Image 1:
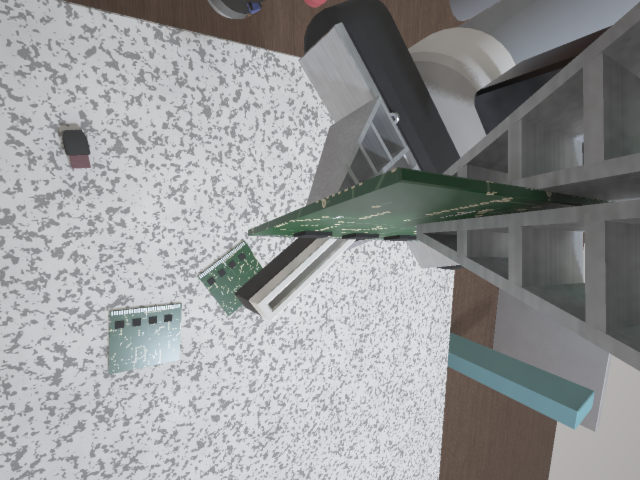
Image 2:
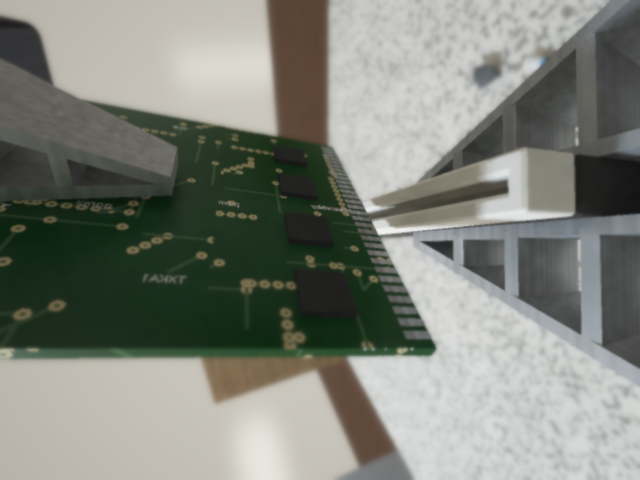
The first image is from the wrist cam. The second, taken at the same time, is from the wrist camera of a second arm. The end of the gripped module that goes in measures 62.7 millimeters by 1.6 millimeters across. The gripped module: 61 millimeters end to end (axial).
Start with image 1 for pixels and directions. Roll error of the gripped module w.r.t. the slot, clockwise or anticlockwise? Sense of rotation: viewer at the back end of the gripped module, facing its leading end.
clockwise
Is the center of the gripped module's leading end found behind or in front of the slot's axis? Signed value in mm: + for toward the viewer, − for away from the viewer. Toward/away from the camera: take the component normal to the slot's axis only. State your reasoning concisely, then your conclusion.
Image 1: leading end at x=348, y=236, slot at x=345, y=236
Image 2: leading end at x=365, y=213, slot at x=373, y=213
Let g be the gap along the axis, d the offset away from image 1's camera, and s the offset downward in image 1
s ≈ 0.0 mm
In image 1 it looks 1.1 mm out along the axis: 0.56 g + 0.83 d = 1.1
In image 2 it looks 1.6 mm out along the axis: 0.9 g - 0.39 d + 0.21 s = 1.6
Solving: g = 1.8 mm, d = 0.1 mm
Answer: -0.1
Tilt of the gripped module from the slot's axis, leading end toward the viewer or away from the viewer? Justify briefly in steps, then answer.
Leading end at x=348, y=236
50 mm back along its center line: x=498, y=211
If it were straight, that would be at x=508, y=229
The difference has a component of 8.0 px toward the viewer
At about 3.37 px/mm, that's 8.0 / 3.37 = 2.4 mm
Its back end leans asin(2.4 / 50) = 3° that way, so its leading end points away from the viewer
Answer: away
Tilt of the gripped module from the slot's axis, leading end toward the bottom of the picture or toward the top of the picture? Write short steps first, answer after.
Leading end at x=348, y=236
50 mm back along its center line: x=498, y=211
If it were straight, that would be at x=508, y=229
The difference has a component of 18.8 px toward the top of the picture
At about 5.66 px/mm, that's 18.8 / 5.66 = 3.3 mm
Its back end leans asin(3.3 / 50) = 4° that way, so its leading end points toward the bottom of the picture
Answer: down
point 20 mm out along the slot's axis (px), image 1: x=387, y=234
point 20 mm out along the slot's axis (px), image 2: x=273, y=209
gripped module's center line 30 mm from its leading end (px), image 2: x=205, y=193
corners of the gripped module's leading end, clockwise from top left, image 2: x=334, y=148, x=435, y=341, x=429, y=348, x=332, y=153
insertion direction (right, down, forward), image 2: [0.95, 0.01, 0.30]
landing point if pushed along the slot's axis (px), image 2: x=374, y=214
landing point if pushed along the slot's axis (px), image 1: x=345, y=236
